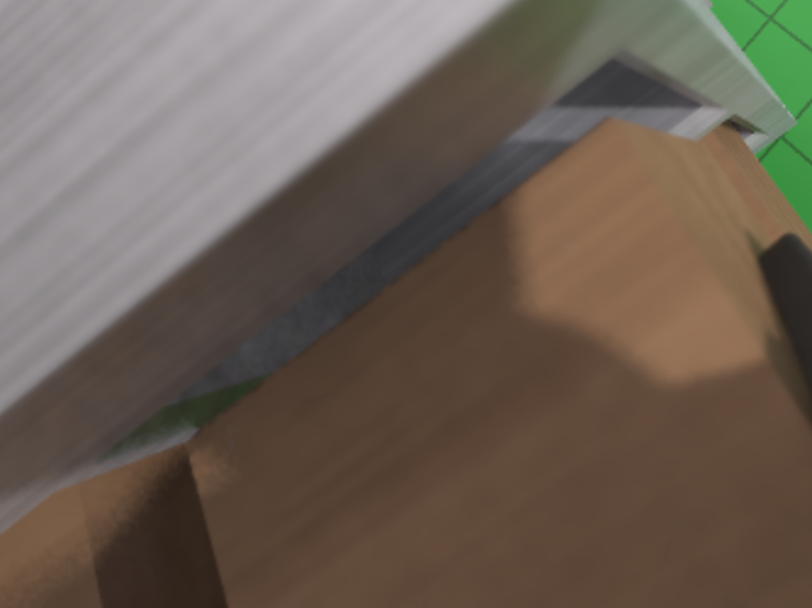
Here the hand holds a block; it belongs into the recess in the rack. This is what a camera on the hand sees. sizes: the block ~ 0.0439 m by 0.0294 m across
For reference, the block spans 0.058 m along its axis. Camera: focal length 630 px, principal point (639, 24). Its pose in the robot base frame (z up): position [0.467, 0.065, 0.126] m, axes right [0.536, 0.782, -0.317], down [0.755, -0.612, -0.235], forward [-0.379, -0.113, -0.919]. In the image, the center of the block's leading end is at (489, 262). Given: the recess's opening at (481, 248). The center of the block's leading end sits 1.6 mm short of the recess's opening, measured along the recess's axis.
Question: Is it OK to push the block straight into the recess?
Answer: Yes. It's lined up and straight, so slide it straight in.

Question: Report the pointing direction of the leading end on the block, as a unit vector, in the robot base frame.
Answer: [-1.00, 0.00, 0.00]

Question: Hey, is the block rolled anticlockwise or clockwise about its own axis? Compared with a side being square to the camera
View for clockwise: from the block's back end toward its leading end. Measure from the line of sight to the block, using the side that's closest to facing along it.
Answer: anticlockwise

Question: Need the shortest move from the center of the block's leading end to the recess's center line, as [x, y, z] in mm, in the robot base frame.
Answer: [0.0, 0.0, 0.1]
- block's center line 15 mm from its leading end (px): (564, 414)
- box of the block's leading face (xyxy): [193, 116, 697, 433]
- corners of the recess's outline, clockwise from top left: (129, 445), (610, 71), (713, 118), (411, 344)
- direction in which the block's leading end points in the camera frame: [-0.54, -0.75, 0.38]
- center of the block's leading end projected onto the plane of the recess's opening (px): (482, 248)
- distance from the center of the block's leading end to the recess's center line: 0.1 mm
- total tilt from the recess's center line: 0°
